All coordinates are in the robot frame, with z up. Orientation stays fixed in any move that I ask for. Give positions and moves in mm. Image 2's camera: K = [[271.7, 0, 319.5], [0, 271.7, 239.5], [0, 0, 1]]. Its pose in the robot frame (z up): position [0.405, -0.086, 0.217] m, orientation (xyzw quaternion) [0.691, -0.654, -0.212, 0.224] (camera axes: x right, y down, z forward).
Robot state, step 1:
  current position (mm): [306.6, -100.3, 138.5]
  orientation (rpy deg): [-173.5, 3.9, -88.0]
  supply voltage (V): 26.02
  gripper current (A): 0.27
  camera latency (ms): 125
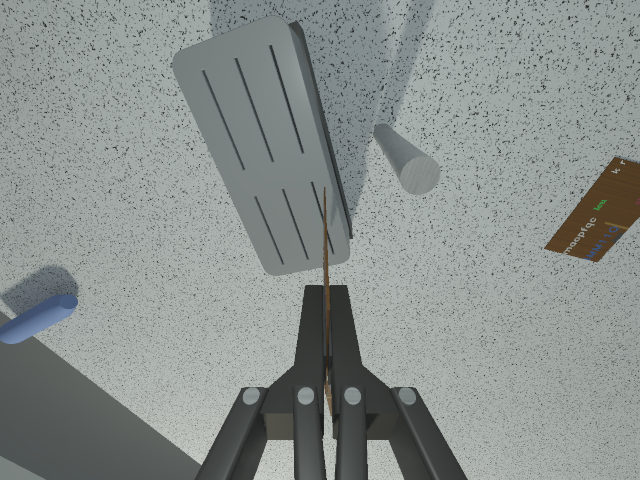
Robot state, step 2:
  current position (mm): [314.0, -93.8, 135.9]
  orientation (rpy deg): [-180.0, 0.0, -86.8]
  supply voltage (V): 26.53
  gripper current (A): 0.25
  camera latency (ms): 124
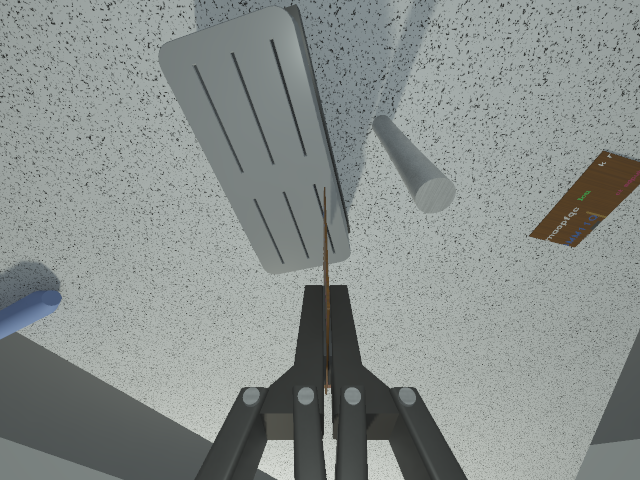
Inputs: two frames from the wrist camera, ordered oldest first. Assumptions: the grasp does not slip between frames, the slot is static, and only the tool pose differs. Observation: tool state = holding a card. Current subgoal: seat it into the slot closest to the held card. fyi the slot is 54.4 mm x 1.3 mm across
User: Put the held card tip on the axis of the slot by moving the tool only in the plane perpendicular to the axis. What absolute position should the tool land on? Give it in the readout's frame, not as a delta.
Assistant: [311.1, -94.8, 135.9]

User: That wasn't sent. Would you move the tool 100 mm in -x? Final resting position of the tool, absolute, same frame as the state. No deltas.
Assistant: [214.0, -93.8, 135.9]

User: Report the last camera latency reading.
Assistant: 124 ms

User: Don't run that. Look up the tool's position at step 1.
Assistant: [306.6, -100.3, 138.5]
